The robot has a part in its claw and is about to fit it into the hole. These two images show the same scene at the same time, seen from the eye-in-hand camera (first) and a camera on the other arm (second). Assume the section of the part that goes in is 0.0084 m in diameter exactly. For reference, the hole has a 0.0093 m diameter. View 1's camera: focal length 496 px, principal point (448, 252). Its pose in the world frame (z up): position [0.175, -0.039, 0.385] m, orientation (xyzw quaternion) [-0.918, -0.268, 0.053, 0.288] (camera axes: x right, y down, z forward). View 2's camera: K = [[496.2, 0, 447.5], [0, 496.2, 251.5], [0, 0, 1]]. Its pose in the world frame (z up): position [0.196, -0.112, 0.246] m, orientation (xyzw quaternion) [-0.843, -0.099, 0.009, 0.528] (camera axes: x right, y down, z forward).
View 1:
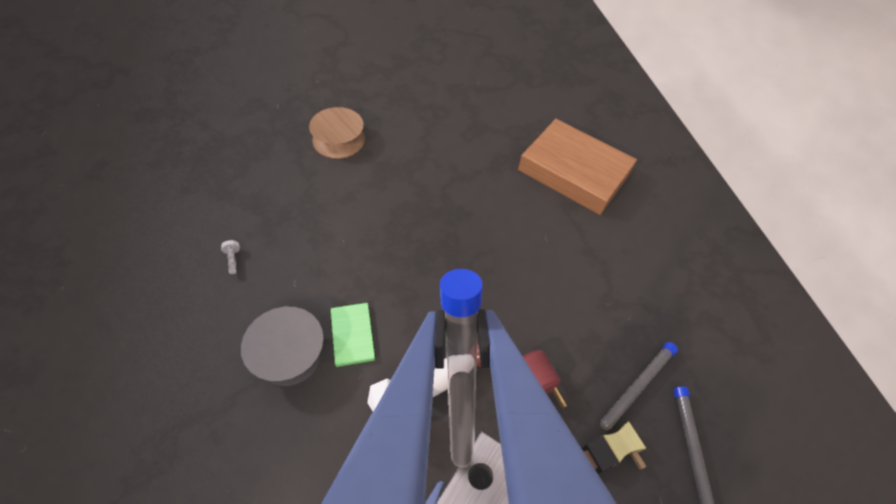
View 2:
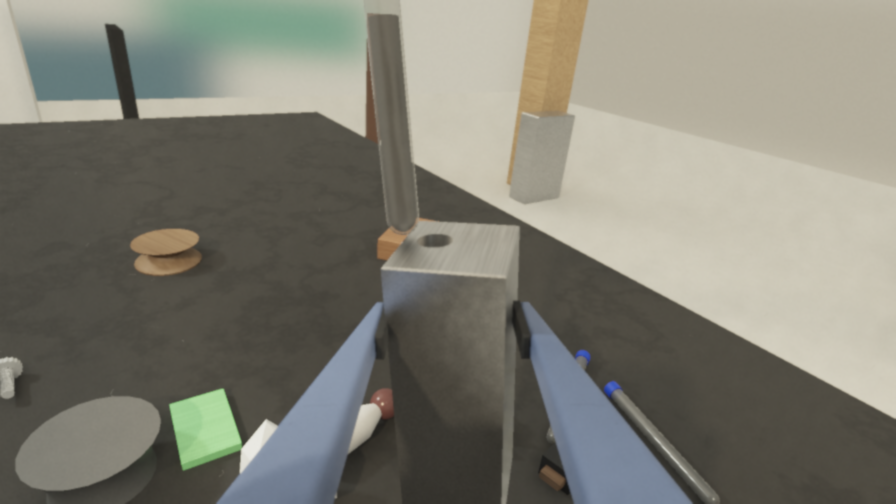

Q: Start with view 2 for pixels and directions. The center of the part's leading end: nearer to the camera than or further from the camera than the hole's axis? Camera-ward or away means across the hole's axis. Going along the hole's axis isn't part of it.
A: further
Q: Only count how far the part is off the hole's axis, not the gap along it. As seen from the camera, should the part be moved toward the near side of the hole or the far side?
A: near
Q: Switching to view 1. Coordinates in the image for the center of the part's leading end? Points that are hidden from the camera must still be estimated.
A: (462, 460)
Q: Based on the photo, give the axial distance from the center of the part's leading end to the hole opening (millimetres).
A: 0.9 mm
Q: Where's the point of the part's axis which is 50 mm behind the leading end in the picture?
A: (461, 385)
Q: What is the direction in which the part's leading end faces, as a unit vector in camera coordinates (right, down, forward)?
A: [0.02, 0.73, 0.68]
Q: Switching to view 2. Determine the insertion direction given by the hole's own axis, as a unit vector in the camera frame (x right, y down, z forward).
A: [0.03, 0.92, 0.40]
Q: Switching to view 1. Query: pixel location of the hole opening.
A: (480, 476)
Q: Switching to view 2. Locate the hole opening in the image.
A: (435, 240)
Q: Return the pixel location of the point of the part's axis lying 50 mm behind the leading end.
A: (384, 25)
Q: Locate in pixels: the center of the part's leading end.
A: (404, 234)
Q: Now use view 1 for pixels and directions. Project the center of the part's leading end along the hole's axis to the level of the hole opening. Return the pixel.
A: (462, 460)
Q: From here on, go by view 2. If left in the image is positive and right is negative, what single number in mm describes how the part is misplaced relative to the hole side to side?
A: +7.8 mm
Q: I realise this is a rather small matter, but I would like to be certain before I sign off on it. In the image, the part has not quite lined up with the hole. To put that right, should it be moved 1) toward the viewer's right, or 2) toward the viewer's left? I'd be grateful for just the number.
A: 1
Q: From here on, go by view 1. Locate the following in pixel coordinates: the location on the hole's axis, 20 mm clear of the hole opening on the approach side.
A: (481, 459)
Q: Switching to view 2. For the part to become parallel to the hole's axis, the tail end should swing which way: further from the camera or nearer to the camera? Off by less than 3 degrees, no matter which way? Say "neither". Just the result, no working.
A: nearer
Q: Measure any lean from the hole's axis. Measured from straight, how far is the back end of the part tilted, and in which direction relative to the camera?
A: 8°, away from the camera
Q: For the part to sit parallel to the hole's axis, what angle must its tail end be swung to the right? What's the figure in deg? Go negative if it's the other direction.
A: 2
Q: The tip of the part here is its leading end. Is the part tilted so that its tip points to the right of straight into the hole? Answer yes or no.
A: yes
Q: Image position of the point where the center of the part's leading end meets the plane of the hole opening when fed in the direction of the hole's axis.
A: (404, 237)
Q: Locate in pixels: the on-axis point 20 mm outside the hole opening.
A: (431, 163)
